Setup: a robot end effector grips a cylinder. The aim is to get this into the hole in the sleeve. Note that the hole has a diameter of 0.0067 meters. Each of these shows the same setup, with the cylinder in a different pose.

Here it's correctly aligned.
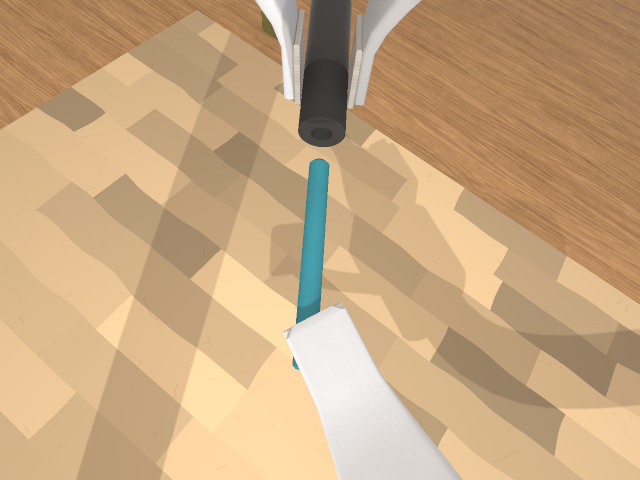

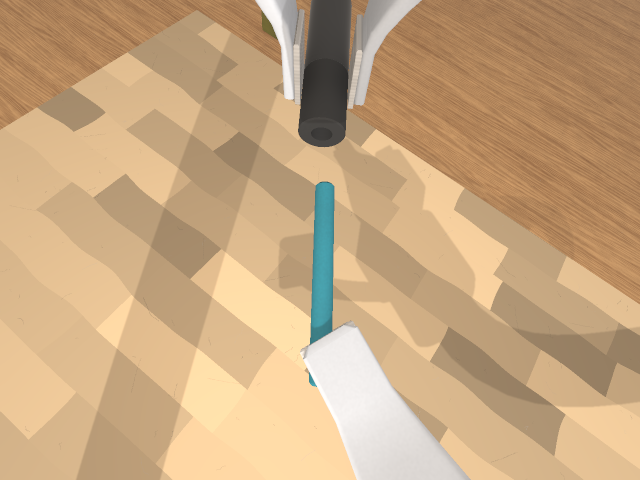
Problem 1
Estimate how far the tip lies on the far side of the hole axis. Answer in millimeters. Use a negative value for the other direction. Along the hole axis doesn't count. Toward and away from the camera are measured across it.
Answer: 5.7
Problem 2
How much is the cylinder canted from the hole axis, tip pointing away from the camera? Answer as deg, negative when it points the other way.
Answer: -1
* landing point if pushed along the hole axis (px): (327, 145)
